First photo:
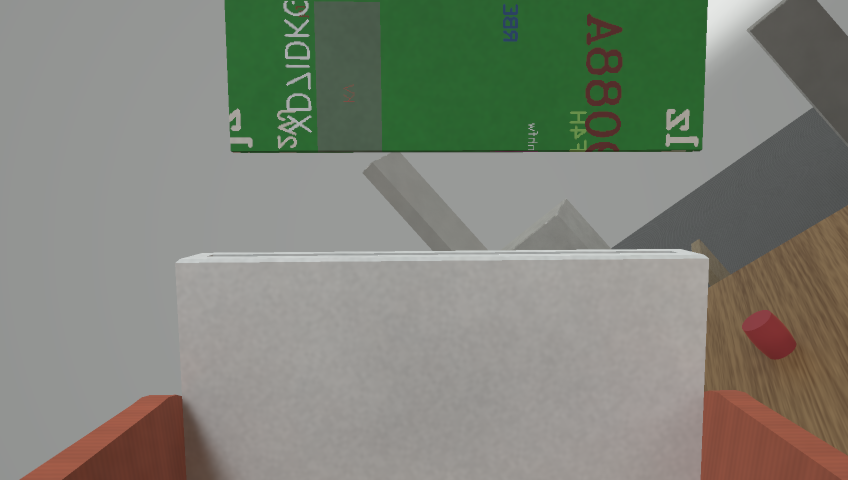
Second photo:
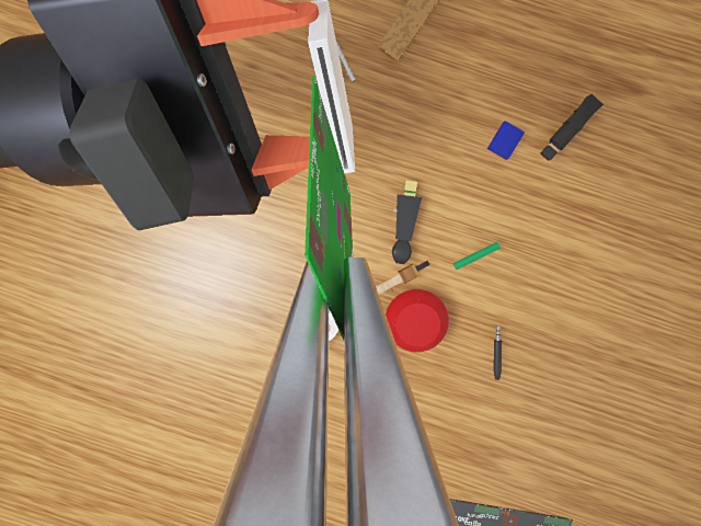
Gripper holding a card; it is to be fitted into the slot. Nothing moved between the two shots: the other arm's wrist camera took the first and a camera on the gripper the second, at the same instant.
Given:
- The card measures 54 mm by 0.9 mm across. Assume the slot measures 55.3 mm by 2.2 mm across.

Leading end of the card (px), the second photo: (333, 139)
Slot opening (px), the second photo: (334, 114)
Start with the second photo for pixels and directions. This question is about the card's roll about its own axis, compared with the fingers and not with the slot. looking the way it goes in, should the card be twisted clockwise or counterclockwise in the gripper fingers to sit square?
clockwise
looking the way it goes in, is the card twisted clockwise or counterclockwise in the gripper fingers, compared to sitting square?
counterclockwise
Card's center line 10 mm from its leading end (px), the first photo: (471, 62)
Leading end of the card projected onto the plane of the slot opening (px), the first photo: (471, 254)
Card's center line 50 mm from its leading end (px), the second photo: (334, 228)
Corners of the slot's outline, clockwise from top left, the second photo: (316, 48), (322, 47), (348, 168), (343, 169)
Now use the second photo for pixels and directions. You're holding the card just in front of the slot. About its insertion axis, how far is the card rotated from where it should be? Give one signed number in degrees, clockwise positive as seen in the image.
-3°
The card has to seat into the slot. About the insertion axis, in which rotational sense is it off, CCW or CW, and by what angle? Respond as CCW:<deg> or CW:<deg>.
CCW:3
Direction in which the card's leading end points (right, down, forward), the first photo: [0.01, 1.00, 0.10]
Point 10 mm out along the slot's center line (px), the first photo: (441, 168)
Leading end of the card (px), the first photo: (471, 152)
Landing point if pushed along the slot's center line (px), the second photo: (333, 122)
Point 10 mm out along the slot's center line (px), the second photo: (334, 128)
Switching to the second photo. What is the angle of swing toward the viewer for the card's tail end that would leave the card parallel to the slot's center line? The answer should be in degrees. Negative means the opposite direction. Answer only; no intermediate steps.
0
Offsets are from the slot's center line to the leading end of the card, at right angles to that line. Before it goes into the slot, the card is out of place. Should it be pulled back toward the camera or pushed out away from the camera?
Pulled back
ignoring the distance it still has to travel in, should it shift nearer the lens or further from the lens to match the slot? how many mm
nearer the lens, 3.7 mm
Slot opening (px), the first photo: (441, 253)
